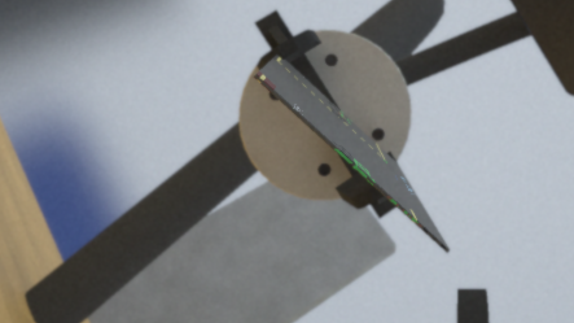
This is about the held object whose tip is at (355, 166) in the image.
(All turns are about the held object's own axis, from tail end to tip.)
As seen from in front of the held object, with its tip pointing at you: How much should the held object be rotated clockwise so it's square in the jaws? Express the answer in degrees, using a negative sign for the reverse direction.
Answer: 14
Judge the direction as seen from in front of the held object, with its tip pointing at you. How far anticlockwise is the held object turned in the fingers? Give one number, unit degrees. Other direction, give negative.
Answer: 14
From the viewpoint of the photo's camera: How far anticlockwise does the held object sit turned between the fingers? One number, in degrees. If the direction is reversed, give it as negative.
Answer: 14
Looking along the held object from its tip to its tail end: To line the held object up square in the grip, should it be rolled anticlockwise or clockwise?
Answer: Clockwise
